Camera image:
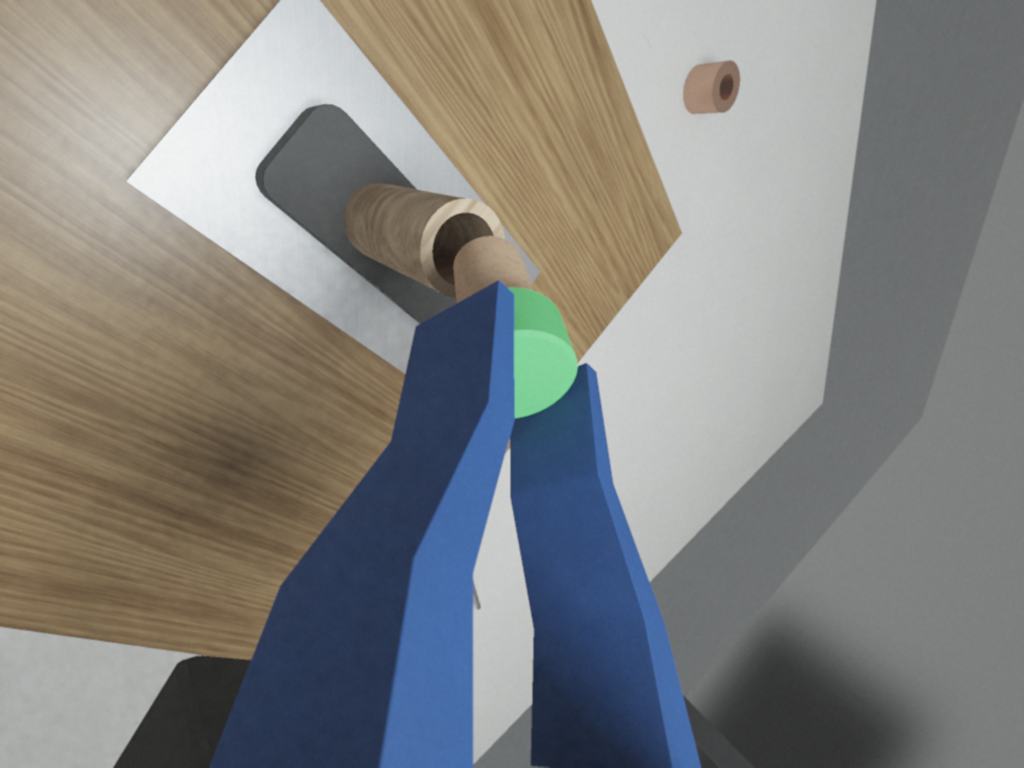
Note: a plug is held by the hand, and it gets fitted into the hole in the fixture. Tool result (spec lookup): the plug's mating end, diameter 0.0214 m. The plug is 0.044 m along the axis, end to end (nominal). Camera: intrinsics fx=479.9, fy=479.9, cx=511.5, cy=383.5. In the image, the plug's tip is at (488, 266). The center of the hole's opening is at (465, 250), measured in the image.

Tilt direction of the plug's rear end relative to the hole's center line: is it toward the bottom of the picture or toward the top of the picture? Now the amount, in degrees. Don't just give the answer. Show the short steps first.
Tip at (488, 266)
10 mm back along its center line: (493, 288)
If it were straight, that would be at (507, 273)
The difference has a component of 18.5 px toward the bottom of the picture
At about 3.73 px/mm, that's 18.5 / 3.73 = 5.0 mm
Its rear end leans asin(5.0 / 10) = 30° that way, so its tip points toward the top of the picture
Answer: Down, 30°
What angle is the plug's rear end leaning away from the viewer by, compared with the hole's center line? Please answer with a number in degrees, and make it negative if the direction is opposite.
-14
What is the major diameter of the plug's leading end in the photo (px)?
69 px
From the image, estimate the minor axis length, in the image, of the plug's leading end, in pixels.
57 px
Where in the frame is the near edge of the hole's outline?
(433, 239)
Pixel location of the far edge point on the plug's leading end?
(515, 280)
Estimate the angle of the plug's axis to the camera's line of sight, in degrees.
36°
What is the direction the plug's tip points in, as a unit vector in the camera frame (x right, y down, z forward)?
[-0.17, -0.75, 0.64]
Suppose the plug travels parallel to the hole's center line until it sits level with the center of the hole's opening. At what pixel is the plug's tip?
(463, 258)
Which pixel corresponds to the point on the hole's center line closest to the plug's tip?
(489, 258)
